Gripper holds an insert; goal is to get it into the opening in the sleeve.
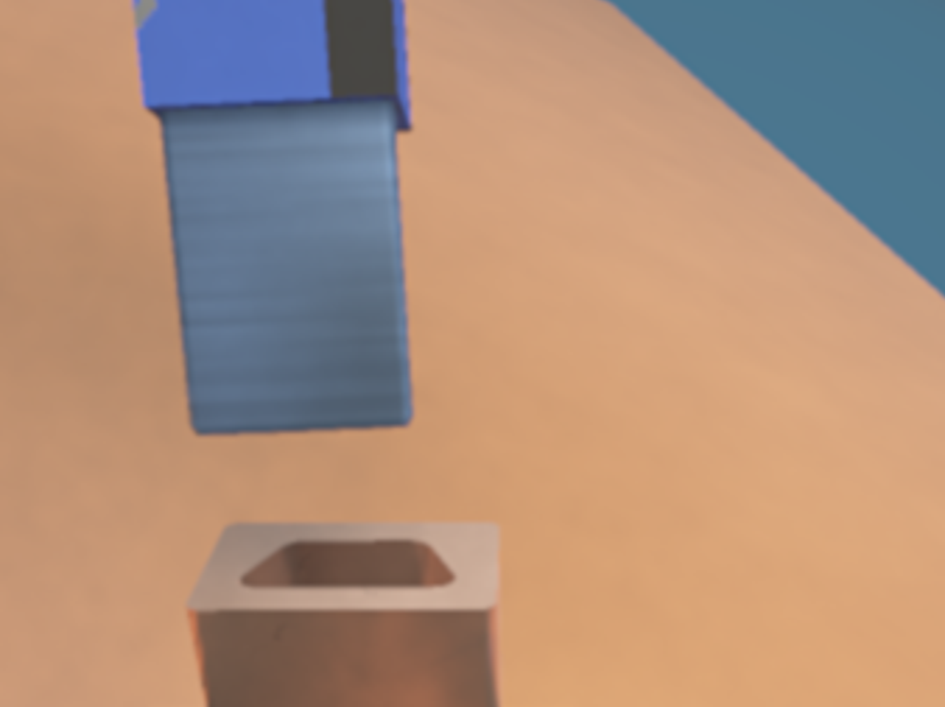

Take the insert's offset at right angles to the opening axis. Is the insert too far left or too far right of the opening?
left
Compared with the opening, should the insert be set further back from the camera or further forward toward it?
Further back
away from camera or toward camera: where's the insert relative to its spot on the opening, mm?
toward camera, 4.7 mm
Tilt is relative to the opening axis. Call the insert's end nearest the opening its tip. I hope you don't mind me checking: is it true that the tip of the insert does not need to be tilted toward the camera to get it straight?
Yes
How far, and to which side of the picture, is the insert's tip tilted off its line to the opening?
2° to the left
